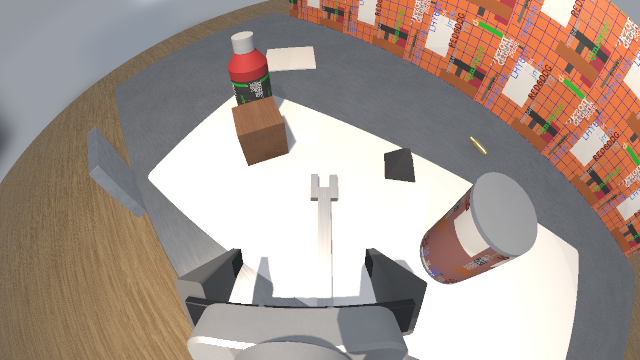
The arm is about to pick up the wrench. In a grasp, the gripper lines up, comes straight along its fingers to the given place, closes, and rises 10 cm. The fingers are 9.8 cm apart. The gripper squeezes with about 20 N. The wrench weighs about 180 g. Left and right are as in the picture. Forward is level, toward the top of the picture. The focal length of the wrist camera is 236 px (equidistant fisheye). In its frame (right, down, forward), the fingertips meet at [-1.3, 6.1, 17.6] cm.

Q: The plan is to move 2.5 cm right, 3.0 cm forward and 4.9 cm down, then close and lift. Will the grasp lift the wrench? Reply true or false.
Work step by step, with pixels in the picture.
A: Open fingertips: [282, 241] and [377, 239]
Their height above the table: 1.1 cm
Way in: clear.
The fingers overlap it by 0.3 cm from their tips.
Width at the pads: 1.4 cm
Once gripped, the pads press on it head-on.
Weight: about 180 g
Center of mass: [324, 236]
The pads can hold that.
Answer: true

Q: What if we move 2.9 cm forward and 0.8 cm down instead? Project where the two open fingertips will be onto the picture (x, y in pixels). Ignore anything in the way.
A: [248, 226] and [361, 226]

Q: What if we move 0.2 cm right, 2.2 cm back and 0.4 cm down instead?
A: [243, 283] and [368, 283]

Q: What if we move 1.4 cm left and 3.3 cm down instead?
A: [238, 264] and [343, 265]

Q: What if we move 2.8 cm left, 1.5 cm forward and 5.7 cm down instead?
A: [234, 254] and [326, 256]

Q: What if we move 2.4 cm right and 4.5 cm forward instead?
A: [275, 207] and [387, 205]

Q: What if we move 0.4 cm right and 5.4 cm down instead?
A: [261, 270] and [358, 269]
